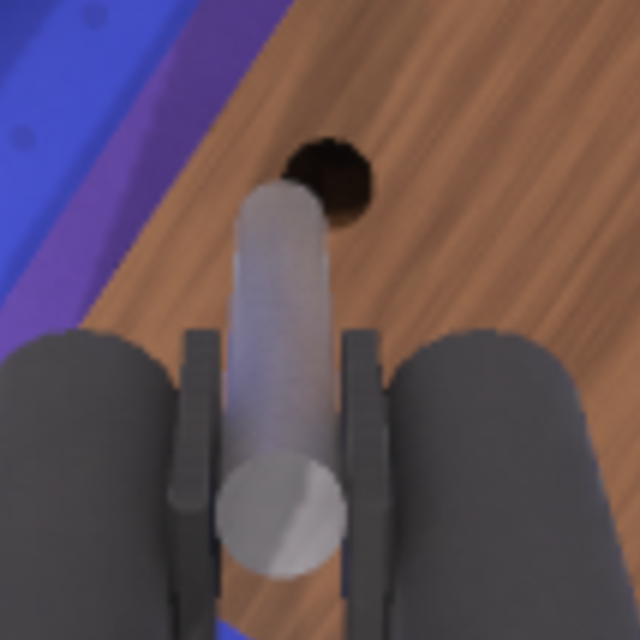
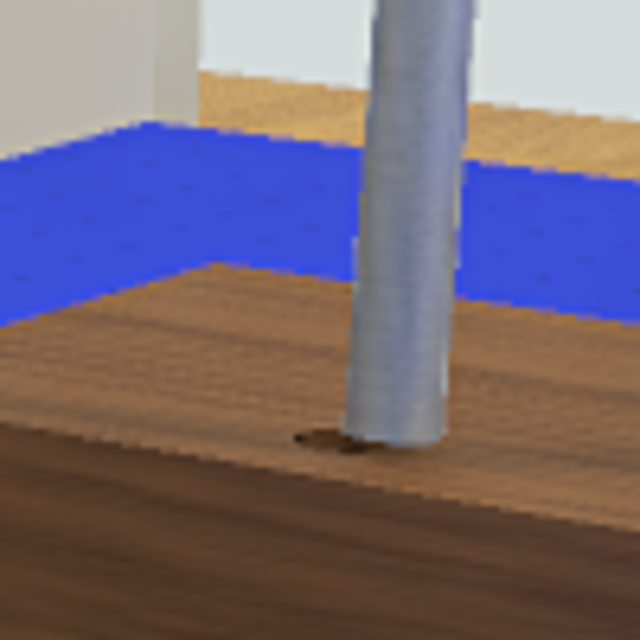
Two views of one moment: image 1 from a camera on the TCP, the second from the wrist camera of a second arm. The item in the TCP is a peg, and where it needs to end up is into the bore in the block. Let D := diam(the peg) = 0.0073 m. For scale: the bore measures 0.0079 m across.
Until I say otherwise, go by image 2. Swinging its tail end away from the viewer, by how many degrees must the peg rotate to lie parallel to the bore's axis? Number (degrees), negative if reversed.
-4

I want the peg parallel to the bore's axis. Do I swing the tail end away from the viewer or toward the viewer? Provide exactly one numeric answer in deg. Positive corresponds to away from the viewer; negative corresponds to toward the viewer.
-4

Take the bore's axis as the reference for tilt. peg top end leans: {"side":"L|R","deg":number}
{"side":"R","deg":2}

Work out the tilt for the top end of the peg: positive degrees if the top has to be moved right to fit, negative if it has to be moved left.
-2°

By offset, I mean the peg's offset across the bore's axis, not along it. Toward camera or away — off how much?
3.6 mm toward the camera.

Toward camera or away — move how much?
3.6 mm away from the camera.
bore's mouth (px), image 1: [327, 184]
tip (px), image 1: [281, 223]
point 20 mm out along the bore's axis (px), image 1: [313, 232]
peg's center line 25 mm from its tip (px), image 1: [281, 305]
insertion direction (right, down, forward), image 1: [0.07, -0.14, 0.99]
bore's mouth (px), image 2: [346, 440]
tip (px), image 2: [392, 435]
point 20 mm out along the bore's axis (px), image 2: [355, 172]
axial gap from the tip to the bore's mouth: 1.4 mm
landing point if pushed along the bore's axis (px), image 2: [392, 453]
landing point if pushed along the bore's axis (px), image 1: [282, 220]

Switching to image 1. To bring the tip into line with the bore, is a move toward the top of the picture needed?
yes

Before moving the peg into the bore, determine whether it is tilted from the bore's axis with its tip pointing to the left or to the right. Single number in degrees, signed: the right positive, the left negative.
-4

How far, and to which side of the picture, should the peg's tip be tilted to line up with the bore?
4° to the right

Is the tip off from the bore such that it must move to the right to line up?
yes
